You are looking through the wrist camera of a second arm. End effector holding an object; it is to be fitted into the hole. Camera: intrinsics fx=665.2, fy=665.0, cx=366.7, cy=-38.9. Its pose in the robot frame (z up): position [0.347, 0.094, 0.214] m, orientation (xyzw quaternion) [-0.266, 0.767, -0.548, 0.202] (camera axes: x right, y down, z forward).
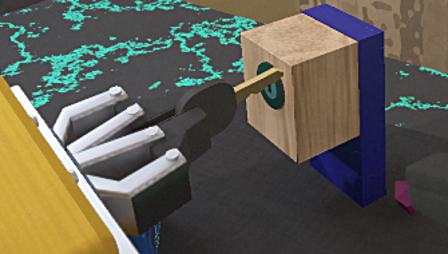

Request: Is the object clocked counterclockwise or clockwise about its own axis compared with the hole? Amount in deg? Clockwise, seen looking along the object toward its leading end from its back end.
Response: Unclear from this view: somewhere between 17.0° clockwise and 23.0° counterclockwise. A closer look or another angle would help.
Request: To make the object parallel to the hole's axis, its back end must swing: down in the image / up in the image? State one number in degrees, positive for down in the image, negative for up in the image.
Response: -6.3
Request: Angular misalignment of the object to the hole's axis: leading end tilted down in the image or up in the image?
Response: up
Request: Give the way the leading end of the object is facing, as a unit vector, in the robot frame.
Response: [-0.15, -0.98, 0.09]
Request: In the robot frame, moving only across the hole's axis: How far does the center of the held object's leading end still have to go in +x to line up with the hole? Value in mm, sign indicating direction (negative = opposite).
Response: 24.9
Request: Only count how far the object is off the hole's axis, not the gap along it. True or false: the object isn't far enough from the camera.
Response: True
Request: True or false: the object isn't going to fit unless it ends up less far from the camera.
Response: False
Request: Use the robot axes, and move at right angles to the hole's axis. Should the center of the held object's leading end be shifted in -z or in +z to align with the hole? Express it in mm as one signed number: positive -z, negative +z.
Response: 20.2
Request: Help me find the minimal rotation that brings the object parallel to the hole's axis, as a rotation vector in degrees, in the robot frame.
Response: [5, -1, -3]
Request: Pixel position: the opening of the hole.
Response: (269, 86)
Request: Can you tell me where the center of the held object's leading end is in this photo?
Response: (281, 72)
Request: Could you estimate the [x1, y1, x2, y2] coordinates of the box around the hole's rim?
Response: [267, 78, 271, 93]
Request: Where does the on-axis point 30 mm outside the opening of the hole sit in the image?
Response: (212, 107)
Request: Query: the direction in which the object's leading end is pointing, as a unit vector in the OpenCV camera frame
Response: [0.73, -0.32, 0.60]
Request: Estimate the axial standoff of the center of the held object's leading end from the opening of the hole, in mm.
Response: 7.8 mm
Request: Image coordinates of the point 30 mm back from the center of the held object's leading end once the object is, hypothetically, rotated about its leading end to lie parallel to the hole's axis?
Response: (218, 95)
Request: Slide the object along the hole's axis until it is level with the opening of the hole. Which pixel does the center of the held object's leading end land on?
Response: (296, 66)
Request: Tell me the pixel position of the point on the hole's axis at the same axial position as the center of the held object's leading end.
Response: (255, 91)
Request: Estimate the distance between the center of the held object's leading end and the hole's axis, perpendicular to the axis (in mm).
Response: 32.5 mm
